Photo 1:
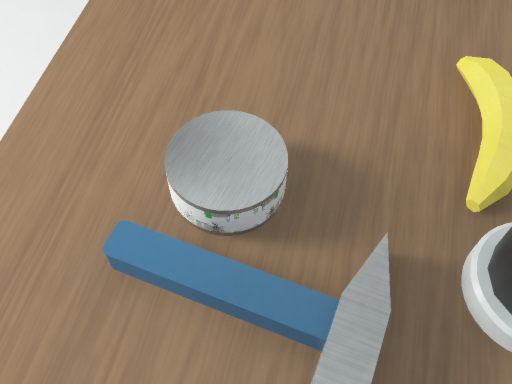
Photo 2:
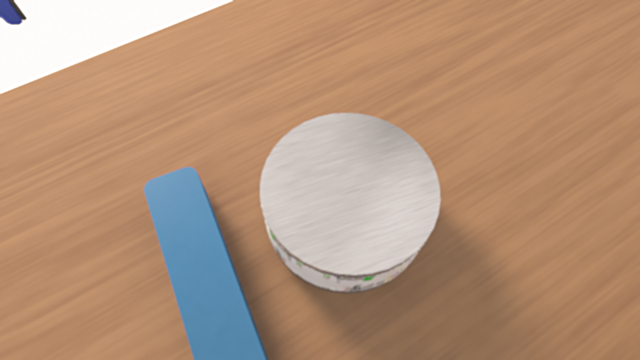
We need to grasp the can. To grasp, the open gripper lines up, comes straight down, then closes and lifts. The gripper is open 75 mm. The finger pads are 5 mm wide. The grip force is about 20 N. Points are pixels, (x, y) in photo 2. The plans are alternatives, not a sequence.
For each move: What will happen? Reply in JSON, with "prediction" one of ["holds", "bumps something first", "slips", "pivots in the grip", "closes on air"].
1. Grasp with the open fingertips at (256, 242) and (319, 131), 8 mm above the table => {"prediction": "slips"}
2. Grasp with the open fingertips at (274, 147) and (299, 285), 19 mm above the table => {"prediction": "slips"}
